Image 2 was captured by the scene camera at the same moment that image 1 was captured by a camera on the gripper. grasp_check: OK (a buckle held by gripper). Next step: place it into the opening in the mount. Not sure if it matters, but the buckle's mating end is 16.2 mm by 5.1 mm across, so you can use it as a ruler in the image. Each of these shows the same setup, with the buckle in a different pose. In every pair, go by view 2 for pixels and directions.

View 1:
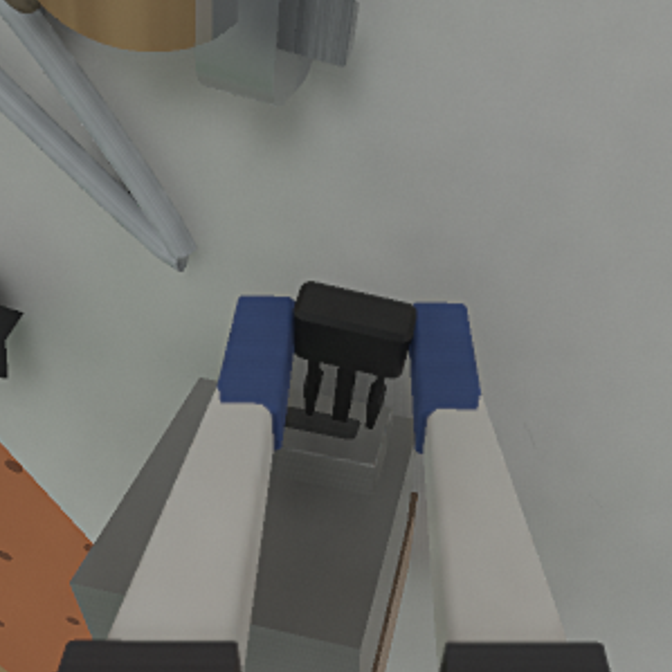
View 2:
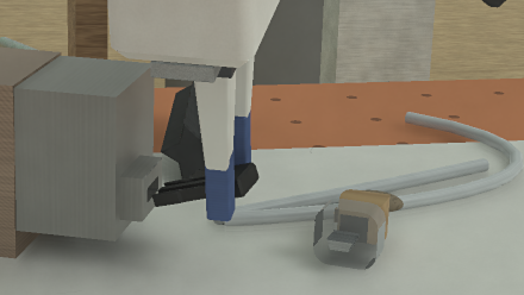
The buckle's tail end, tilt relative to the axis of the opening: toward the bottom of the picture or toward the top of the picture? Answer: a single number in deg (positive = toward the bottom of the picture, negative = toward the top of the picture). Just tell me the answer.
-14

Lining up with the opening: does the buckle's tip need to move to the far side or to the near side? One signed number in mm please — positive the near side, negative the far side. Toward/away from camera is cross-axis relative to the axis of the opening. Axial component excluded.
-4

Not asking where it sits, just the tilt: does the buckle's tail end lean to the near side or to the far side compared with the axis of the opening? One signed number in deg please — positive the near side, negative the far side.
14
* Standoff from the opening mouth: 4 mm

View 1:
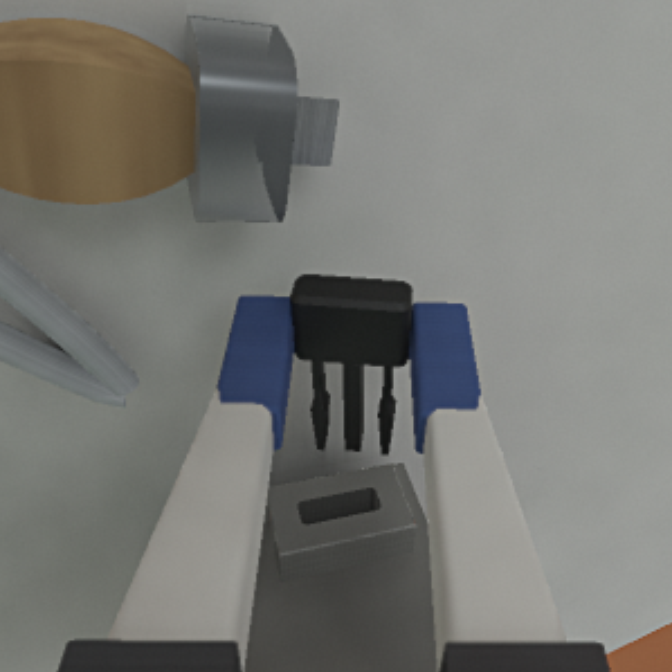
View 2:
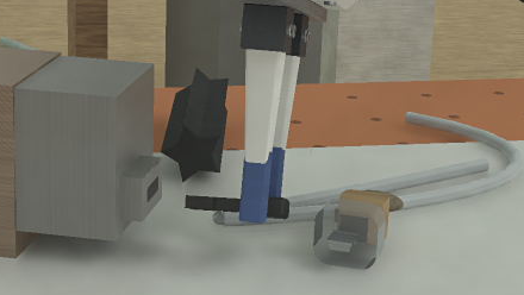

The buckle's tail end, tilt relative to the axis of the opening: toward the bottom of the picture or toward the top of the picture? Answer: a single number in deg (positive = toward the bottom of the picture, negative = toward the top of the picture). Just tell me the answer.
-2

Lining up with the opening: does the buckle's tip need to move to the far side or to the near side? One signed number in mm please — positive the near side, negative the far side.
-2

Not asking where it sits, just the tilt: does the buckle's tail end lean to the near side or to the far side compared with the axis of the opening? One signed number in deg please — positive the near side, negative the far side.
-2
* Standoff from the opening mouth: 16 mm

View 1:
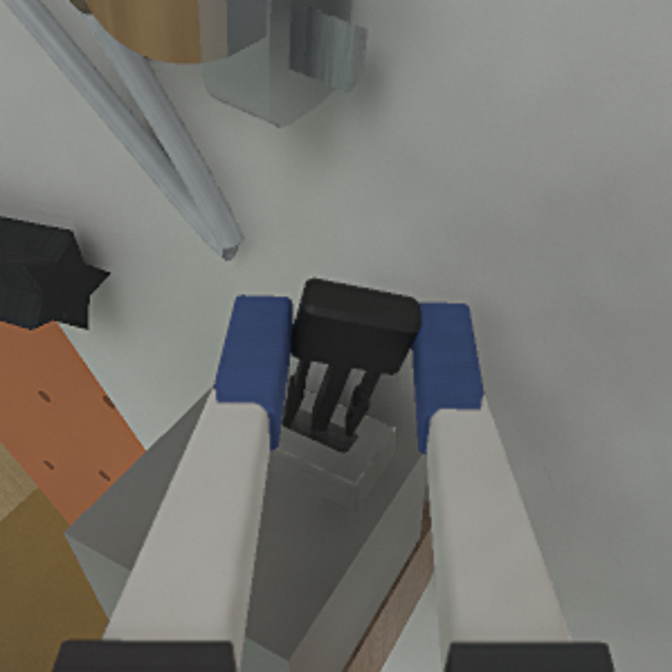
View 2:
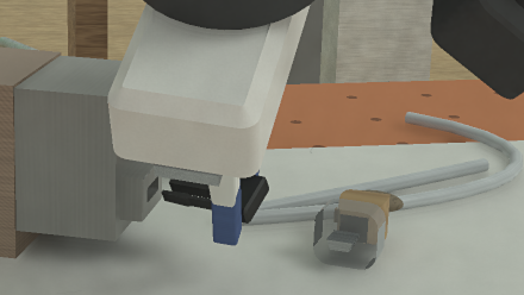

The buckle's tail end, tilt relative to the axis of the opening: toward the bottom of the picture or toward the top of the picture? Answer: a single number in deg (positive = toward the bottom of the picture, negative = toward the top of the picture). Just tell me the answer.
4

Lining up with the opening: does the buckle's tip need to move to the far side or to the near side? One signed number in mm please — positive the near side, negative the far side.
-4

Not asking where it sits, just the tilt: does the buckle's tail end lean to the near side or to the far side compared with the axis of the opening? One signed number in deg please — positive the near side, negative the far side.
16
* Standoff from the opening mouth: 8 mm
